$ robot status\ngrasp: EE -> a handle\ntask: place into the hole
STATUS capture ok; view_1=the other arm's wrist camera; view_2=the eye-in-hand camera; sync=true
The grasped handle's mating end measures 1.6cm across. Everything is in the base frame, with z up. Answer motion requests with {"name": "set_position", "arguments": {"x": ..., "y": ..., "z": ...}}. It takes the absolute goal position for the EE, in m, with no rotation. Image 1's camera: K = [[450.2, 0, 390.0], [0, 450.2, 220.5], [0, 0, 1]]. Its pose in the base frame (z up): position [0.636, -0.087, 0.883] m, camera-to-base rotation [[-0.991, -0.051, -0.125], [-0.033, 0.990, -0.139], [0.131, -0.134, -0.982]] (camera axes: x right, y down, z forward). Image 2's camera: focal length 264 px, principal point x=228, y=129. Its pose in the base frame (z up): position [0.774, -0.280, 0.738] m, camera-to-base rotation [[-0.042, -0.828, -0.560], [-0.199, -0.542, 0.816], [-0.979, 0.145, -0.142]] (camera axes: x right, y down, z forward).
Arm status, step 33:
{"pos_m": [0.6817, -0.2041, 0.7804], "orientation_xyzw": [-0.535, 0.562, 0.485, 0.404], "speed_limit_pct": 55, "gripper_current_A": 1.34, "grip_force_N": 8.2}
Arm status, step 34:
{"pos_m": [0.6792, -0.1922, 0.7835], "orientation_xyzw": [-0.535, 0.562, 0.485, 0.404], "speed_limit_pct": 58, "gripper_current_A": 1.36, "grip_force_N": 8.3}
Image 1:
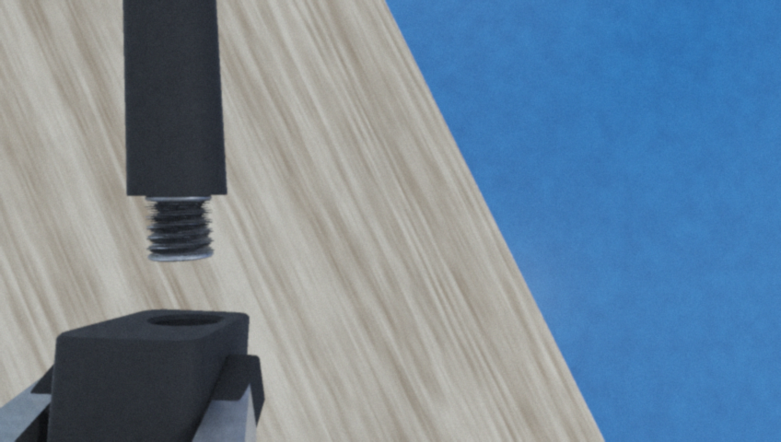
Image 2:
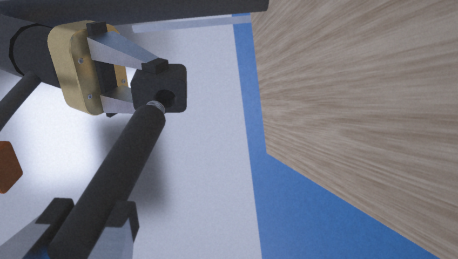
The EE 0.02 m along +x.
{"name": "set_position", "arguments": {"x": 0.6992, "y": -0.1922, "z": 0.7835}}
